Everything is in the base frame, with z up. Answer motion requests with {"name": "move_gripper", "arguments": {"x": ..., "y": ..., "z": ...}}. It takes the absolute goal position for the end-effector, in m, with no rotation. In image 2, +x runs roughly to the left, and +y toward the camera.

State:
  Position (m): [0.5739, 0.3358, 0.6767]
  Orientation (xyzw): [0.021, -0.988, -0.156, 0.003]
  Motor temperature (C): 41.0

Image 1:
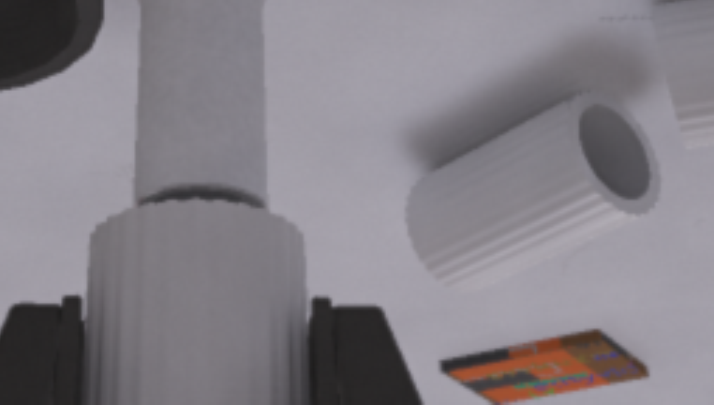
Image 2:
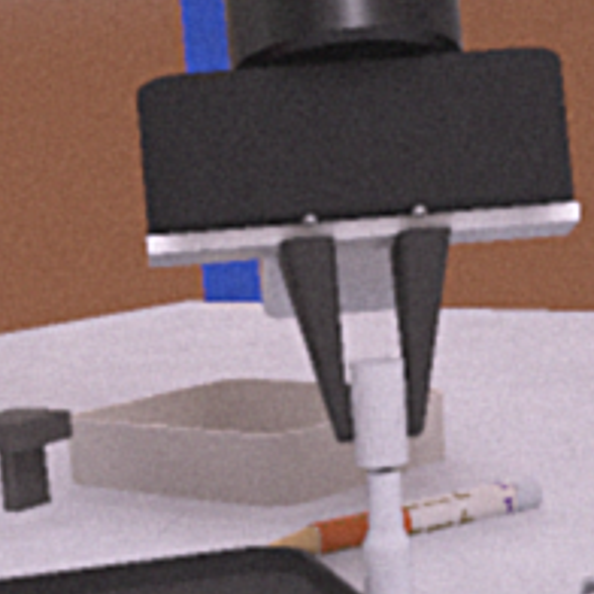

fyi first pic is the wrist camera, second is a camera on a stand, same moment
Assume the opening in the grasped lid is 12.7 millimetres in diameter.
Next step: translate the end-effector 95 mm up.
{"name": "move_gripper", "arguments": {"x": 0.5739, "y": 0.3358, "z": 0.7717}}
